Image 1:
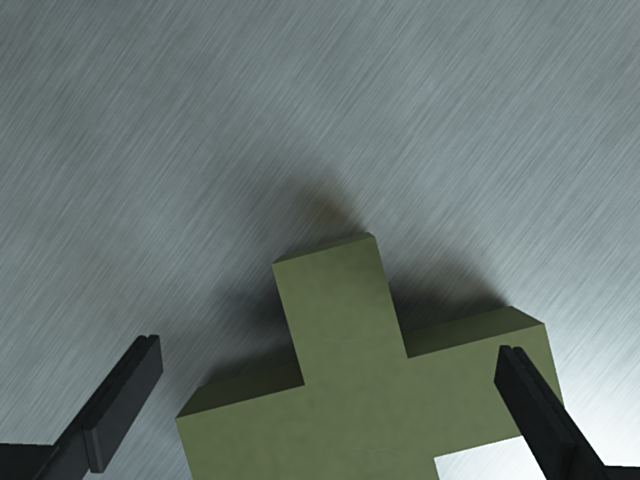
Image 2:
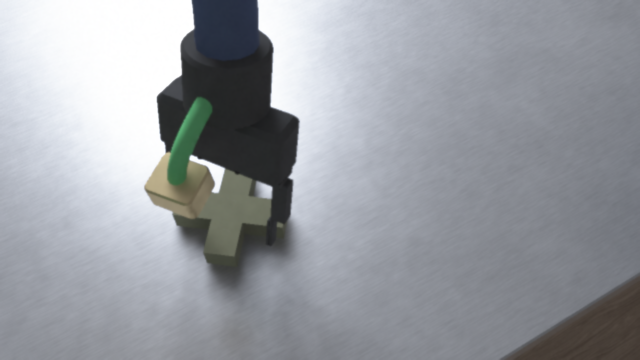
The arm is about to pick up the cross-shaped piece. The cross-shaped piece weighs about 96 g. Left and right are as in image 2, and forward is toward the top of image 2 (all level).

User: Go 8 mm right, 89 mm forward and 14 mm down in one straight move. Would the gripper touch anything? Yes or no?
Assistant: No
